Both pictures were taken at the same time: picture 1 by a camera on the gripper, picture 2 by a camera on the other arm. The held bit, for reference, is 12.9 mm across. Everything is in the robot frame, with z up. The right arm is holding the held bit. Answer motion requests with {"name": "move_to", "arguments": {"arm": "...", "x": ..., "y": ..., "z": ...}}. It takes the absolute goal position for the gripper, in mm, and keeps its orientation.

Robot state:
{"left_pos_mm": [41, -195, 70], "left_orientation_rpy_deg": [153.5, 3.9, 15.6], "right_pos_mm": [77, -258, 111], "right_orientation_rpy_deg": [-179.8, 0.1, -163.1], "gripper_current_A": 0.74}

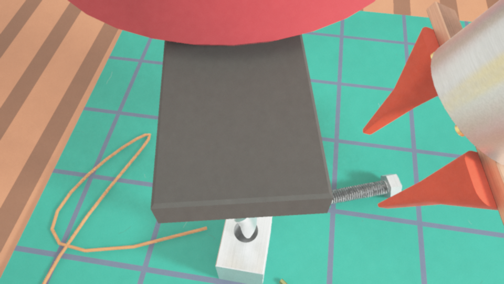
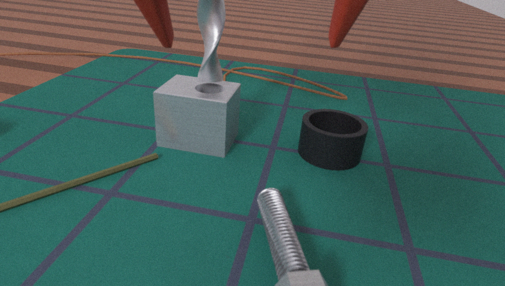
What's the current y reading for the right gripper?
-258 mm
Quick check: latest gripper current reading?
0.74 A
